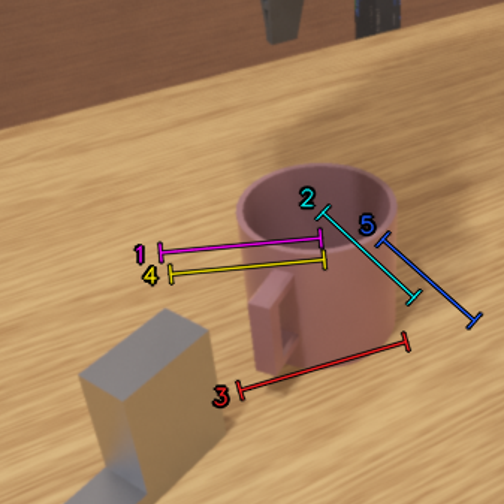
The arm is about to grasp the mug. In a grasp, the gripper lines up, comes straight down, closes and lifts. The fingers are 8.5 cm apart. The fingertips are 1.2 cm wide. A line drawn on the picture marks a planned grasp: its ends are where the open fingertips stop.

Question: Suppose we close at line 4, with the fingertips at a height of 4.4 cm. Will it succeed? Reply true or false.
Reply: true
